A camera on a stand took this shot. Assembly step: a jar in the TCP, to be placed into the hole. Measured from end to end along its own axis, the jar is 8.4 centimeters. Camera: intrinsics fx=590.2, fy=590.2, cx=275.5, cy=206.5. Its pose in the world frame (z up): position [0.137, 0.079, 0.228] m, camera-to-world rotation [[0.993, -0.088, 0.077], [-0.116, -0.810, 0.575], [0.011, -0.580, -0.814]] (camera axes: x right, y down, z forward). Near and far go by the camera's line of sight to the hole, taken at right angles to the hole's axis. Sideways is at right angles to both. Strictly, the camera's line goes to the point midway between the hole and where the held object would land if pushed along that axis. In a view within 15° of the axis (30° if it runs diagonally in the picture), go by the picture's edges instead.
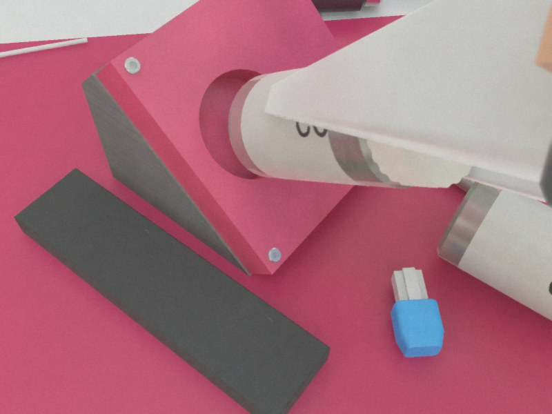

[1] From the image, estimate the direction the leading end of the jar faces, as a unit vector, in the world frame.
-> [-0.51, 0.60, -0.61]
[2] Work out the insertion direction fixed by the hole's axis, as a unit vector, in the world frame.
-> [-0.48, 0.49, -0.73]
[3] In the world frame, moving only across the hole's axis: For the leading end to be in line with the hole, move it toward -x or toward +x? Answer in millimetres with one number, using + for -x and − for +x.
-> 1.5
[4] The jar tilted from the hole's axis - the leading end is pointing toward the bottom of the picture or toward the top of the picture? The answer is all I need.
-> up
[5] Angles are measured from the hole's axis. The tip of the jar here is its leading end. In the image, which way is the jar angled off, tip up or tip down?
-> Tip up
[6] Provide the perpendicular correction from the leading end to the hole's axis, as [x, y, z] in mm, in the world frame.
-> [-1.5, 2.1, 2.4]
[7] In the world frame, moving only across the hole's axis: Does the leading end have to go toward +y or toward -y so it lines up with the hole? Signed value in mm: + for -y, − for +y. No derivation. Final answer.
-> -2.1
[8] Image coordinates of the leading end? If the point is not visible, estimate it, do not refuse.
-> (269, 126)
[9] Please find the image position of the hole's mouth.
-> (249, 124)
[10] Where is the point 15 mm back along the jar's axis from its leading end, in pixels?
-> (292, 125)
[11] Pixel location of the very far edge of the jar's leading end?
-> (303, 114)
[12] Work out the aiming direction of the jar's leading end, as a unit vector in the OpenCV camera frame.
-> [-0.58, -0.09, 0.81]
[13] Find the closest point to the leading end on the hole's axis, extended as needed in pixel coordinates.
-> (264, 118)
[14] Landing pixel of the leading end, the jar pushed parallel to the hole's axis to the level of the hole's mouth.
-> (253, 131)
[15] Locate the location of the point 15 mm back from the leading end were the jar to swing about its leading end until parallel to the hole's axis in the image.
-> (290, 118)
